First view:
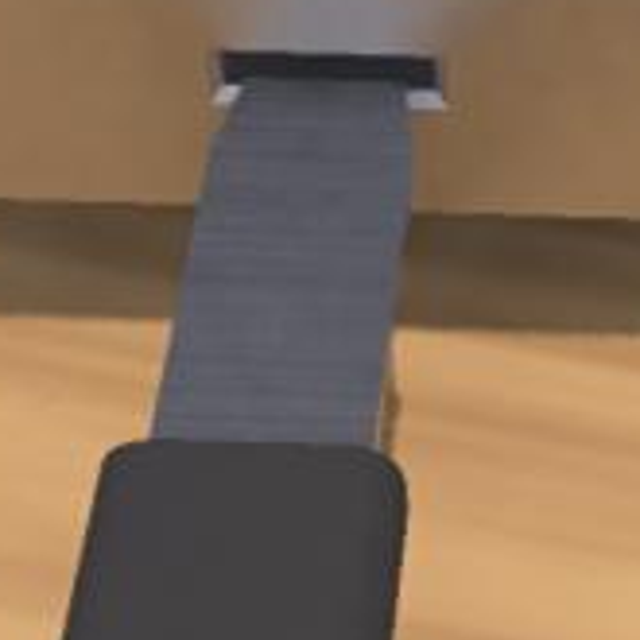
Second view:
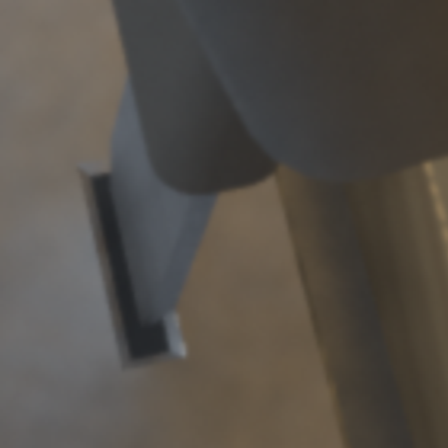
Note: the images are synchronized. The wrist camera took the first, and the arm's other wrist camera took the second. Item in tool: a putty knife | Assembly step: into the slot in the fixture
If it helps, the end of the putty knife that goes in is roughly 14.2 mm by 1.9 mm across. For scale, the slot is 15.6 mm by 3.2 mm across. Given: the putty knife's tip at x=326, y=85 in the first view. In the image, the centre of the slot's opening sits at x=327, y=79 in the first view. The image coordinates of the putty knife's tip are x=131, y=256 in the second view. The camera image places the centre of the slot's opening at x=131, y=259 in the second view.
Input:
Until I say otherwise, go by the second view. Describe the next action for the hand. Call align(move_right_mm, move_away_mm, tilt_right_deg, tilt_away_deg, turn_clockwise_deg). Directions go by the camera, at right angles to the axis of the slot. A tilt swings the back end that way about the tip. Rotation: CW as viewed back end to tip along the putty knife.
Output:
align(0.0, 0.0, 0, 0, 0)
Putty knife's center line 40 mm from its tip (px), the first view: x=253, y=502
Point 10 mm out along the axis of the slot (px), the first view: x=311, y=171
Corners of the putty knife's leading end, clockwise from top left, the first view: x=245, y=77, x=405, y=82, x=406, y=92, x=247, y=87
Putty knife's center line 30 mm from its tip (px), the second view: x=178, y=109
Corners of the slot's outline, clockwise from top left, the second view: x=90, y=171, x=130, y=164, x=172, y=348, x=131, y=357
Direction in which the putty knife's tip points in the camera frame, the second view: [-0.30, 0.48, 0.82]
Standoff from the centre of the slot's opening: 0.7 mm
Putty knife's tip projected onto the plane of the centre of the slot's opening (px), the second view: x=131, y=259
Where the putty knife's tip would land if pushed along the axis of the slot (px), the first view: x=327, y=79
